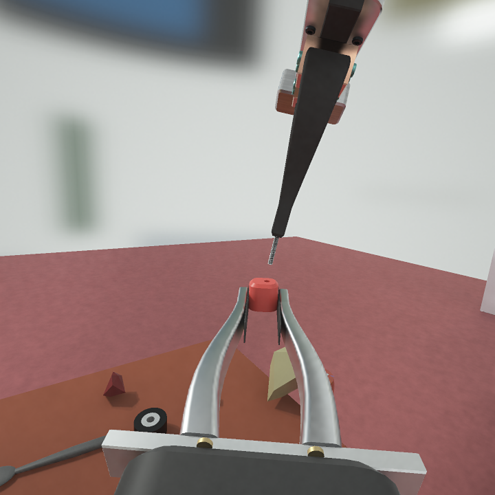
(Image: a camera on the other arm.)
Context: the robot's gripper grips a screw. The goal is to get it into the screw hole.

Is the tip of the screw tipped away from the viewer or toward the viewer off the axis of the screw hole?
away
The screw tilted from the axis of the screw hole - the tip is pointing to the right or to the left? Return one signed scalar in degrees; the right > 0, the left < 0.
-9.7
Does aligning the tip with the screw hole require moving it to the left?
yes
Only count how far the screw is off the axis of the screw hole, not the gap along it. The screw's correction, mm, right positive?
-1 mm
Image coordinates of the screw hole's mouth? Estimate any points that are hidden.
(267,281)
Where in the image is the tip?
(270,263)
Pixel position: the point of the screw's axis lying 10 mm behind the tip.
(273,250)
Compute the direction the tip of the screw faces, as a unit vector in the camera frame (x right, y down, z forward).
[-0.18, 0.88, 0.45]
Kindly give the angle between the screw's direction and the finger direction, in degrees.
16.7
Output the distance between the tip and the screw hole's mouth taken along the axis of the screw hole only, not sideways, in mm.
11
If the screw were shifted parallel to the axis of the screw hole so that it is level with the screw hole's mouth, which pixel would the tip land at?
(269,280)
